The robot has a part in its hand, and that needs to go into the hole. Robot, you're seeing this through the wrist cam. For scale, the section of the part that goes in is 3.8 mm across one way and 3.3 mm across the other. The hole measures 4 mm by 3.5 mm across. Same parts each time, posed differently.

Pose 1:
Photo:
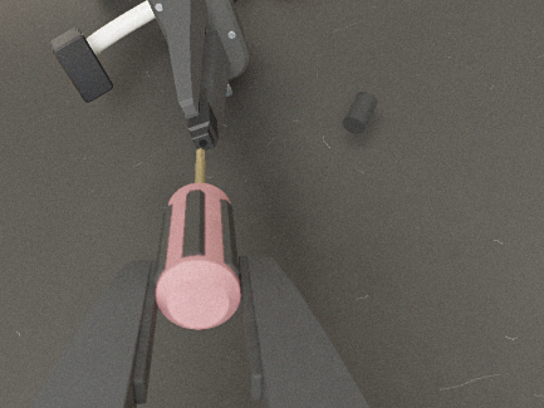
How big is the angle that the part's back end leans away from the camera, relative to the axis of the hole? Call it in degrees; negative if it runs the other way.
-14
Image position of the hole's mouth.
(203, 143)
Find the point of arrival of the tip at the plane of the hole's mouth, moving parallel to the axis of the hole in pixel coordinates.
(200, 137)

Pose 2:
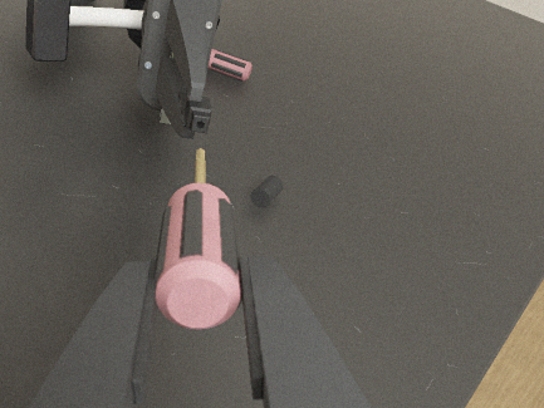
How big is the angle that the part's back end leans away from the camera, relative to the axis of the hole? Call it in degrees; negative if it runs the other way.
-5
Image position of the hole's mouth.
(200, 124)
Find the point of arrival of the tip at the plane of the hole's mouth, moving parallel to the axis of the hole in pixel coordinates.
(195, 128)
